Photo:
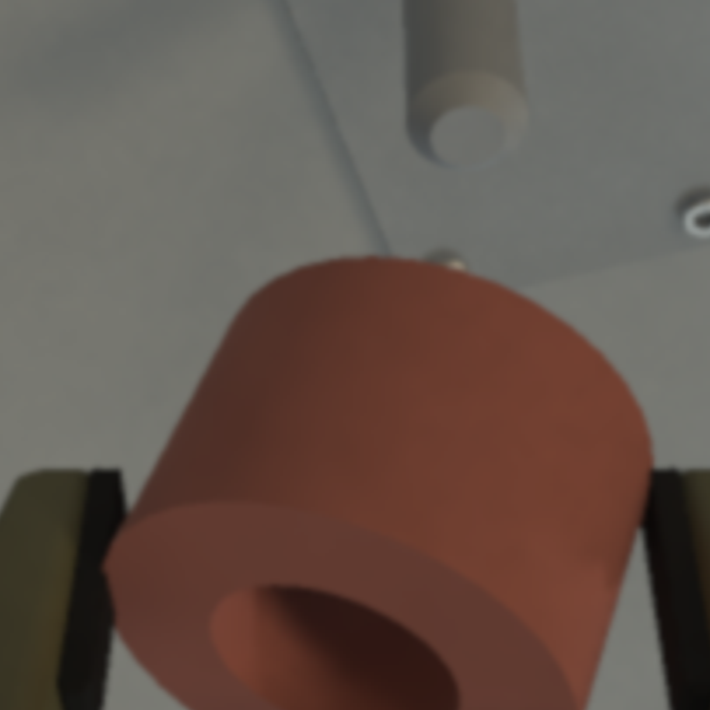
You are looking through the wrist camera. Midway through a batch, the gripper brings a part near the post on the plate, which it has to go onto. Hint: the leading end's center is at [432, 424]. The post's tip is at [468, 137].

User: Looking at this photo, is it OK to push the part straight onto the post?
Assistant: Not yet. Tilt the part's back end 18.8° to the right, pivoting on its leading end. Move the part 3.4 mm to the right and 2.1 mm further from the camera. Then slide it straight on.

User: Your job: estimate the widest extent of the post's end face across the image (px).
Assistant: 76 px

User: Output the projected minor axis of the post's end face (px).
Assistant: 60 px

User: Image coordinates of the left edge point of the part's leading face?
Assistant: [226, 384]

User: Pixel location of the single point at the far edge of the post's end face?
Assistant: [469, 167]

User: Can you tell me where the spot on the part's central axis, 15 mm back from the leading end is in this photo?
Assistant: [354, 616]

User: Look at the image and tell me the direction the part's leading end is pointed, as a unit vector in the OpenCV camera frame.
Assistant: [0.32, -0.76, 0.57]

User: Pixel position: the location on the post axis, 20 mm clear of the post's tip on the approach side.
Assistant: [480, 330]

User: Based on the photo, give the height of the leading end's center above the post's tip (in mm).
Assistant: 29.8 mm

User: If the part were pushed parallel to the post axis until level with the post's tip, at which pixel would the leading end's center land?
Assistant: [421, 117]

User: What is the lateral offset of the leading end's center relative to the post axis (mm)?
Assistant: 4.0 mm
